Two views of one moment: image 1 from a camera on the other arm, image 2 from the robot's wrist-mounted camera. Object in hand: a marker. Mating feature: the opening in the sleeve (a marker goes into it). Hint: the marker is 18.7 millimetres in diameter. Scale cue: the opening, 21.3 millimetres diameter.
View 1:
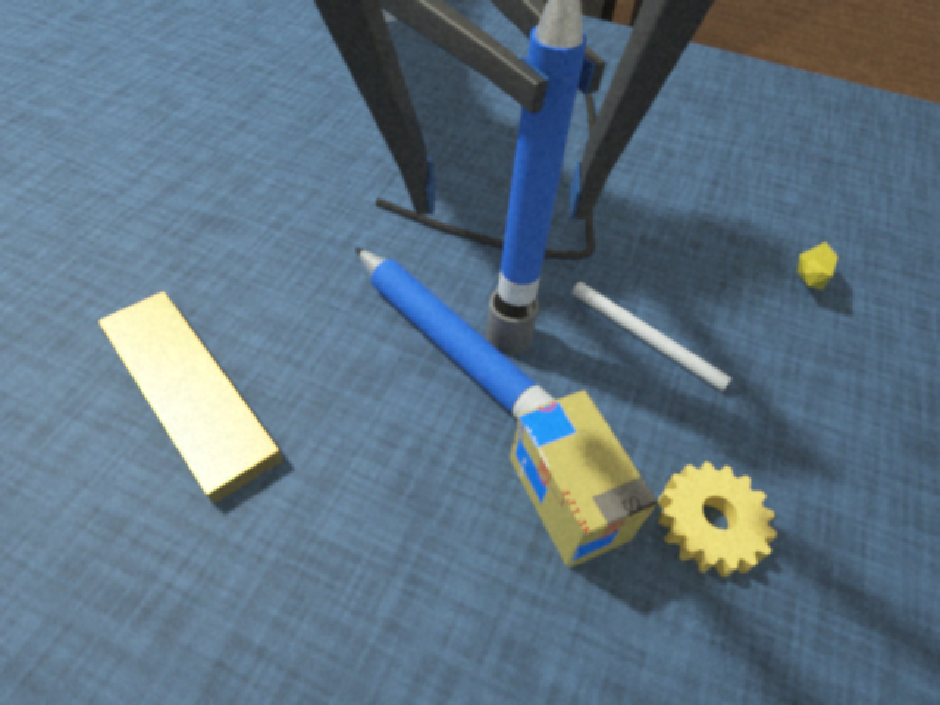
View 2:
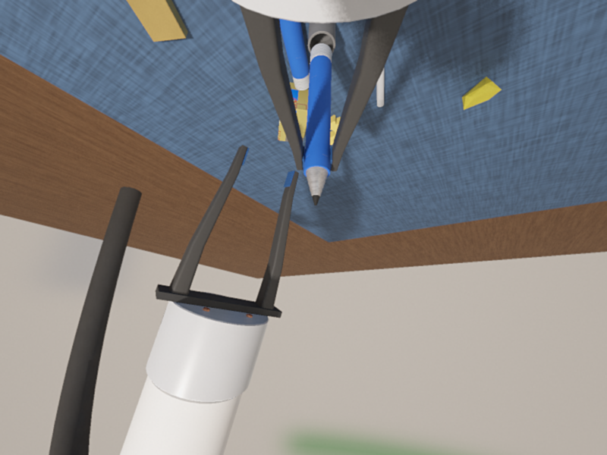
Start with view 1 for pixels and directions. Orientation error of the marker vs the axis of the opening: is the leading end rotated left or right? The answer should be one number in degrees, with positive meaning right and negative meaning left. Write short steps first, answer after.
Leading end at (517, 292)
50 mm back along its center line: (530, 211)
If it were straight, that would be at (530, 212)
The difference has a component of 0.1 px left
At about 2.36 px/mm, that's 0.1 / 2.36 = 0.0 mm
Its tail end leans asin(0.0 / 50) = 0° that way
Final answer: 0
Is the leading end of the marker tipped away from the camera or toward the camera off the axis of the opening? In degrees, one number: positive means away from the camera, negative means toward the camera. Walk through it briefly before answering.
Leading end at (517, 292)
50 mm back along its center line: (530, 211)
If it were straight, that would be at (530, 212)
The difference has a component of 0.2 px away from the camera
At about 1.54 px/mm, that's 0.2 / 1.54 = 0.1 mm
Its tail end leans asin(0.1 / 50) = 0° that way
Final answer: 0
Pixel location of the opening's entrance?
(514, 302)
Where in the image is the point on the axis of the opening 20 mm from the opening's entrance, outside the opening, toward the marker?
(518, 274)
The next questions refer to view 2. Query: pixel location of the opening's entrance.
(321, 45)
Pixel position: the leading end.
(321, 53)
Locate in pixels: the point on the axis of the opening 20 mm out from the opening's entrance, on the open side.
(320, 61)
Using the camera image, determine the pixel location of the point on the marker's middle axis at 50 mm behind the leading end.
(319, 95)
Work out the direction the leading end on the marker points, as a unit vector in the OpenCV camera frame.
[0.05, -0.93, 0.36]
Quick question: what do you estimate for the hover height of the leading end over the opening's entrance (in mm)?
8.6 mm
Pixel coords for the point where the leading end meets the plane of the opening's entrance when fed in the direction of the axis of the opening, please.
(321, 46)
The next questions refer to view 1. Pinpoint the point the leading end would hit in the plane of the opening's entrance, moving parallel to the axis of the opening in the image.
(515, 304)
